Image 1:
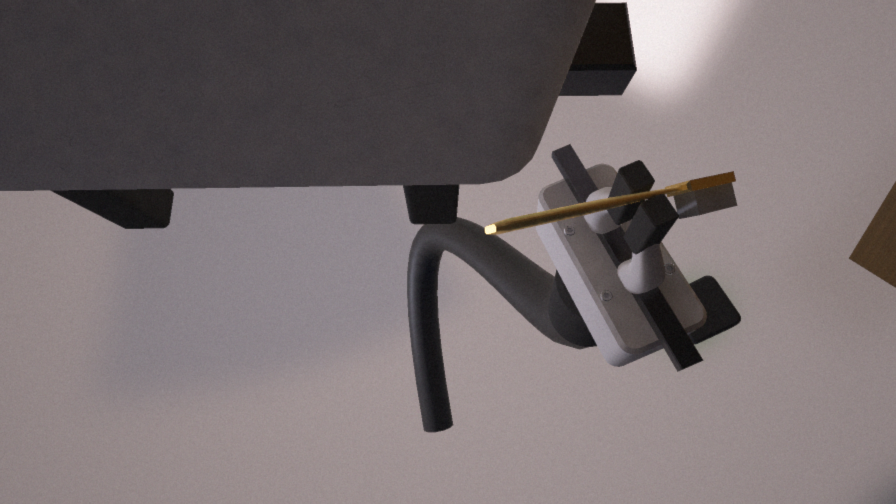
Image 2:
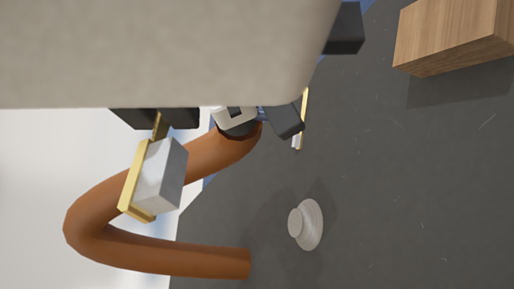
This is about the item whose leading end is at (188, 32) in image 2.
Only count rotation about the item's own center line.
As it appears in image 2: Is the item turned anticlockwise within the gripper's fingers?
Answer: Yes
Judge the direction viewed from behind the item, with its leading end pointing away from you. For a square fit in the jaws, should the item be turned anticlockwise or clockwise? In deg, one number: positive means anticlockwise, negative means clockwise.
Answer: -25
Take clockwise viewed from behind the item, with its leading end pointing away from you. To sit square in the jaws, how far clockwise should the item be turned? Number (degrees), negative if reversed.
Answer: +25
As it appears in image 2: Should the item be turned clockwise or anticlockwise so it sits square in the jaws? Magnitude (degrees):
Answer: 25° clockwise
